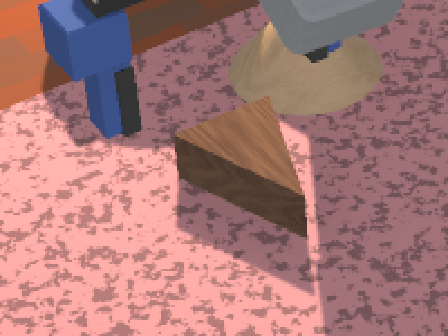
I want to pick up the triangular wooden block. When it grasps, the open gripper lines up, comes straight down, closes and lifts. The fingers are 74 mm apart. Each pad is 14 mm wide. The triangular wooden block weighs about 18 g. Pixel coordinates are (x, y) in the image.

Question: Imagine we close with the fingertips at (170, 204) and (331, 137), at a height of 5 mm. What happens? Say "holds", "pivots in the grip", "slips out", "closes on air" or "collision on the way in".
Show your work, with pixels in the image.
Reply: Way in: clear.
The fingers overlap it by 16 mm from their tips.
Width at the pads: 34 mm
Once gripped, the pads press on it about 20° from head-on.
Weight: about 18 g
Center of mass: (250, 162), 1 mm horizontally from the middle of where it's gripped
The pads can hold that.
Answer: holds
